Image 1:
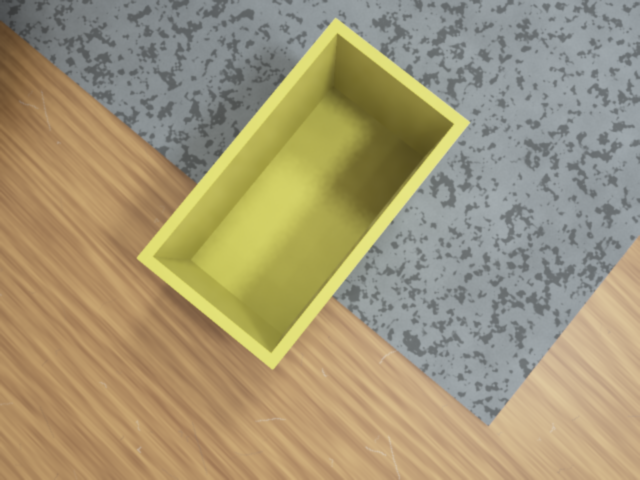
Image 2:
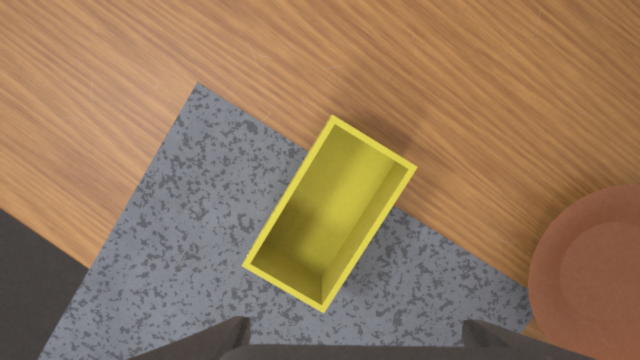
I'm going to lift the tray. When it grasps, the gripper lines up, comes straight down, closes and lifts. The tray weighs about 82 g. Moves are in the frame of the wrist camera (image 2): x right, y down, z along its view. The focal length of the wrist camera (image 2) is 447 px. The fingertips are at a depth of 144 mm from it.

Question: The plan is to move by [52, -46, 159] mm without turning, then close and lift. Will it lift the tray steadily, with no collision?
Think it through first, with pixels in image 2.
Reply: Open fingertips: [364, 182] and [464, 184]
Their height above the table: 34 mm
Way in: clear.
The fingers overlap it by 21 mm from their tips.
Width at the pads: 12 mm
Once gripped, the pads press on it about 15° from head-on.
Weight: about 82 g
Center of mass: [327, 207], 49 mm horizontally from the middle of where it's gripped
The pads can hold that.
Answer: Yes

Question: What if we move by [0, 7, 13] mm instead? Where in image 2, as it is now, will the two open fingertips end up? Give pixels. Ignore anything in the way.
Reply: [256, 334] and [449, 336]

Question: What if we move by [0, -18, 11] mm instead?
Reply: [255, 266] and [451, 268]

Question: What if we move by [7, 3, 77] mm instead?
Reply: [288, 281] and [425, 283]

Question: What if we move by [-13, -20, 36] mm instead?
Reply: [233, 247] and [402, 250]

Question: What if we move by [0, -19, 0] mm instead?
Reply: [250, 267] and [461, 270]
